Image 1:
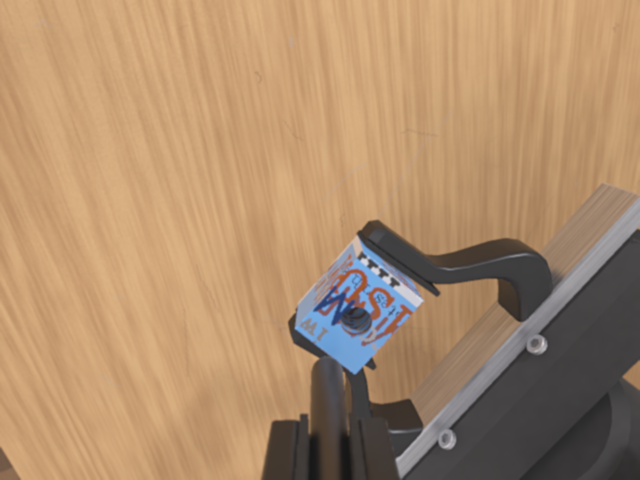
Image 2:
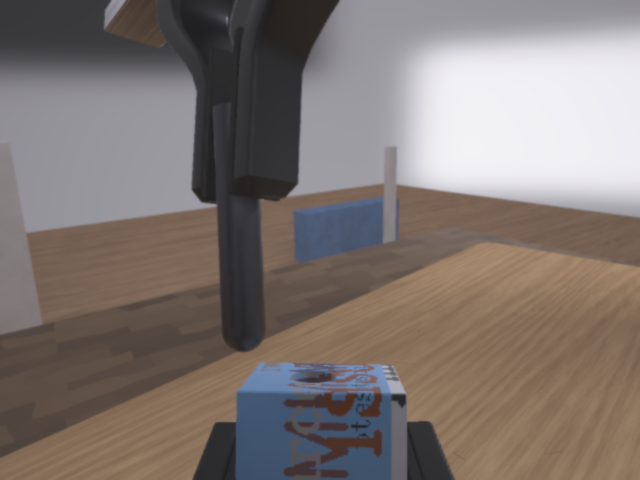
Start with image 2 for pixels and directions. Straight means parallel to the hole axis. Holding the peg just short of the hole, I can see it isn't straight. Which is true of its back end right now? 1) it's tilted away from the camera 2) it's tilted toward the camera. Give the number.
2

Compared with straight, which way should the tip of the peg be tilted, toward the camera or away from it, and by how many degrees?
Toward the camera, 2°

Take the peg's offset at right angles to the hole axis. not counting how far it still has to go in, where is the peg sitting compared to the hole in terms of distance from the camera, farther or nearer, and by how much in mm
farther, 1.1 mm

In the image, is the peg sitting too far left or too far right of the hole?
Left

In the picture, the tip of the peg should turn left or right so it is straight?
left

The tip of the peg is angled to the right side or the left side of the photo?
It is angled to the right side.
